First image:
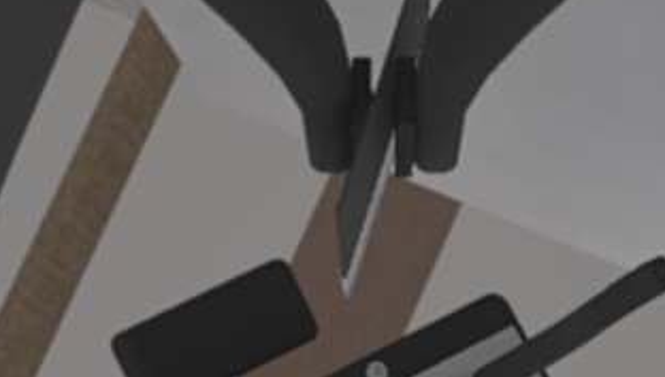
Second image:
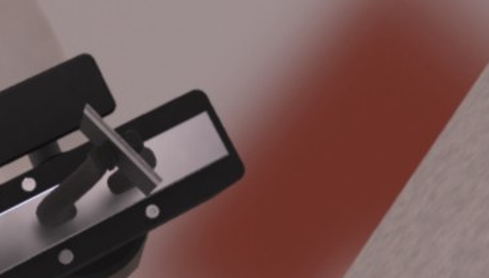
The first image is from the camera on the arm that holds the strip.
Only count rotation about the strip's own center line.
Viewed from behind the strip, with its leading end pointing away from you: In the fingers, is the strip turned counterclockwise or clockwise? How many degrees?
clockwise, 17 deg
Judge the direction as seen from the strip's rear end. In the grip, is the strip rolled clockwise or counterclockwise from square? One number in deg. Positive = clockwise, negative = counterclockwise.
17
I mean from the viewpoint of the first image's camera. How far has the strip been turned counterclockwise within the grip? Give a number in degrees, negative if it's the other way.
-17
